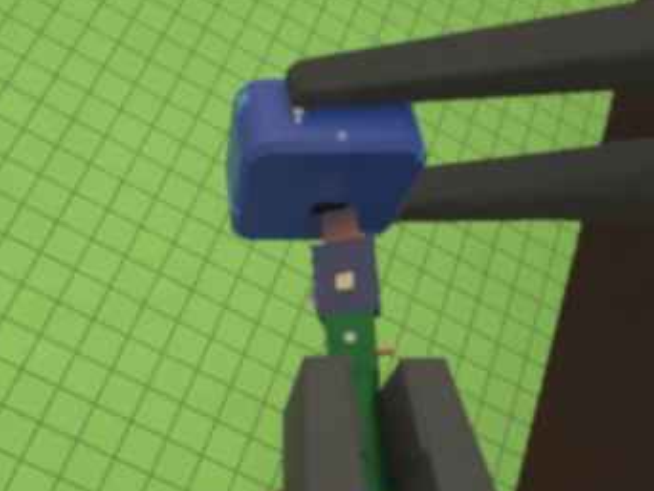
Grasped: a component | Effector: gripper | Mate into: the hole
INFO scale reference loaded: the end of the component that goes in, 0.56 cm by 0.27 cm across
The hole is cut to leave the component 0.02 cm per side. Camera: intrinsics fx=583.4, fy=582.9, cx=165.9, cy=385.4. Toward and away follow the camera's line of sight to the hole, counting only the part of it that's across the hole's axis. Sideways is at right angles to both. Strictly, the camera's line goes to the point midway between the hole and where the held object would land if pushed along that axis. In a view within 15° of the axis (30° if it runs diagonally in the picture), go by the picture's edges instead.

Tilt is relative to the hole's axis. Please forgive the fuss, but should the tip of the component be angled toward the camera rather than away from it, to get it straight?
No
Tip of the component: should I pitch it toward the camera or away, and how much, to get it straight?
Away, 13°
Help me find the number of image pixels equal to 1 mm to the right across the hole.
6.0
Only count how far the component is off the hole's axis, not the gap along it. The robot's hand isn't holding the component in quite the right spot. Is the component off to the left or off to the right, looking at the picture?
It's off to the right.
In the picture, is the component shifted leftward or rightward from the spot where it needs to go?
It's shifted rightward.
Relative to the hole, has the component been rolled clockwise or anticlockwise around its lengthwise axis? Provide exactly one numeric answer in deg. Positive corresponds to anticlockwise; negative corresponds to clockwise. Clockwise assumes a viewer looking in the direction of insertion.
+22
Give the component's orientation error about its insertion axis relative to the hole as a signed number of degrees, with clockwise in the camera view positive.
-22°
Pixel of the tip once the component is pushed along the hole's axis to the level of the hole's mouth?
[338, 207]
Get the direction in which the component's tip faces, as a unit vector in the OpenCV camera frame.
[-0.02, -0.98, 0.22]
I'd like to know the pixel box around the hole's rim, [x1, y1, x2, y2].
[309, 202, 347, 215]
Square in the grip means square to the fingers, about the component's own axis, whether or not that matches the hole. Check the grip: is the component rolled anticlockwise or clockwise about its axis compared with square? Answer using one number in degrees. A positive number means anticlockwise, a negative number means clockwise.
+22
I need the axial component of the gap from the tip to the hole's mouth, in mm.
1.4
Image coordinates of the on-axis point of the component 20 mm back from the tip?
[349, 322]
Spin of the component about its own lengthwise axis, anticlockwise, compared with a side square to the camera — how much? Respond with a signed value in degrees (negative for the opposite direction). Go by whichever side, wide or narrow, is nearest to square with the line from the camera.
+3
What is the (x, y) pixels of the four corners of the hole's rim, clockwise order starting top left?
[313, 203], [347, 202], [342, 215], [309, 215]
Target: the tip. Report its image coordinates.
[339, 213]
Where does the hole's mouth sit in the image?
[328, 209]
